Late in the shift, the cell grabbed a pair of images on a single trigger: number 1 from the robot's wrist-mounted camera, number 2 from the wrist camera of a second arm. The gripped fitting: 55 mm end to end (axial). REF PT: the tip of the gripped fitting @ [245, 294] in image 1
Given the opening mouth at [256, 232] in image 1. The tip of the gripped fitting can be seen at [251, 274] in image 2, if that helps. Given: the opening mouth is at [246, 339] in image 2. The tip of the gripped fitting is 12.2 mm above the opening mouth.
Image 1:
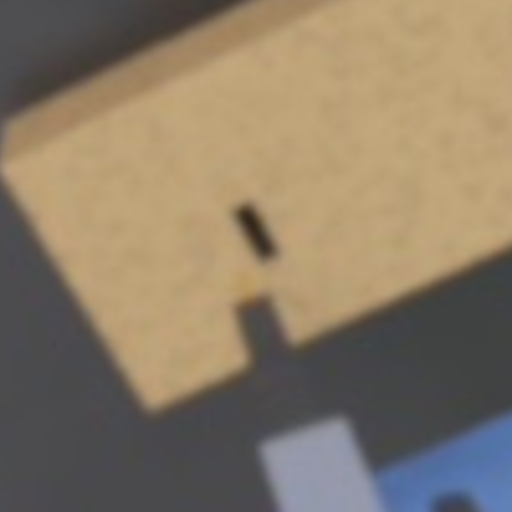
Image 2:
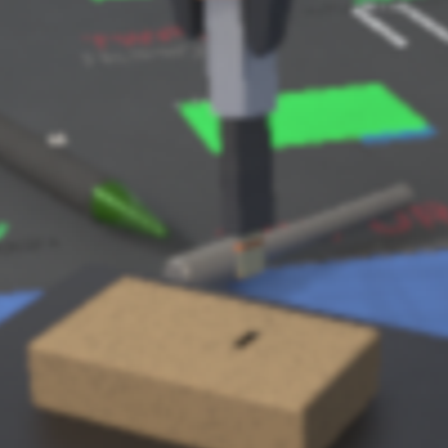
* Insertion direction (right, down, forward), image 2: [0.03, 0.89, 0.46]
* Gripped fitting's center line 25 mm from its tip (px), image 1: [310, 462]
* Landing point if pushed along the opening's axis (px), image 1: [240, 234]
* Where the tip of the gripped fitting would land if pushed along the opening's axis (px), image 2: [252, 342]
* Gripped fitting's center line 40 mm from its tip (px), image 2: [240, 19]
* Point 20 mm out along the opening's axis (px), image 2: [244, 226]
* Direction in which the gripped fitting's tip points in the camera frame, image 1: [-0.26, -0.54, 0.80]
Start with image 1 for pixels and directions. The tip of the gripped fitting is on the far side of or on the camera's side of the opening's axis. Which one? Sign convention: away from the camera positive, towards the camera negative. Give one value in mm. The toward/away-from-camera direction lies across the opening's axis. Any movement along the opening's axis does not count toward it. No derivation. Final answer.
0.0
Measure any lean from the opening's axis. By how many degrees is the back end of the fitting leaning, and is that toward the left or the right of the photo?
9°, toward the right.
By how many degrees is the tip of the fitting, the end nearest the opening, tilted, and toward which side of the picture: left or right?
9° to the left
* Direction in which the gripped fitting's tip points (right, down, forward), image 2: [0.04, 0.96, 0.29]
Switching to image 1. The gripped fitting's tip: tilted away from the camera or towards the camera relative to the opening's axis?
Towards
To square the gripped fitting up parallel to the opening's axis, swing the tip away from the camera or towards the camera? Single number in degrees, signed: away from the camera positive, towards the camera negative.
6
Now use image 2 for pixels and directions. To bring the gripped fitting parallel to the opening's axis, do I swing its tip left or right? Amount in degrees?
Left, 1 degree
